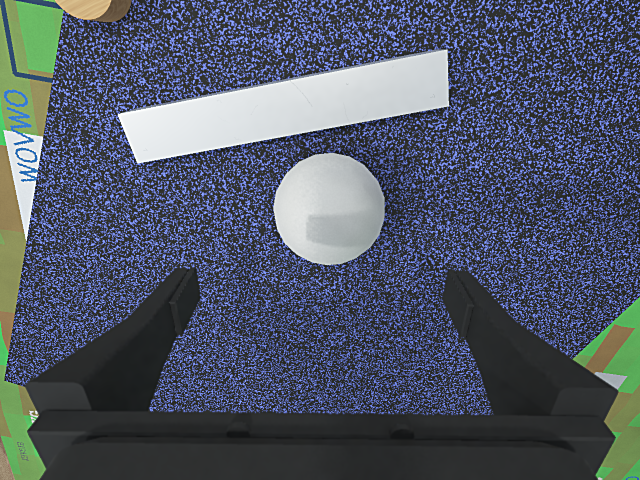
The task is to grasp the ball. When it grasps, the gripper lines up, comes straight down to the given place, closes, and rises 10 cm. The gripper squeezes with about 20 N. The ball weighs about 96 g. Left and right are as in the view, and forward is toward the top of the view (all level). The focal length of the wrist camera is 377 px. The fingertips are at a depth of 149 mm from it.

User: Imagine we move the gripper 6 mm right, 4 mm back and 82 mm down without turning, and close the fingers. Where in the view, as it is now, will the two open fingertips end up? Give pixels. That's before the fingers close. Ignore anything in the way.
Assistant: (251, 212) and (414, 213)

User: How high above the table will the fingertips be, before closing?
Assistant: 42 mm

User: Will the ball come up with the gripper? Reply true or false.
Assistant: true

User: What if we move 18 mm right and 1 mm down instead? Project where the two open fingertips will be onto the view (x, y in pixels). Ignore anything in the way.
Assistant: (243, 281) and (488, 283)

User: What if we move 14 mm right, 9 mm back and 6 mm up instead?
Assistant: (232, 310) and (480, 313)
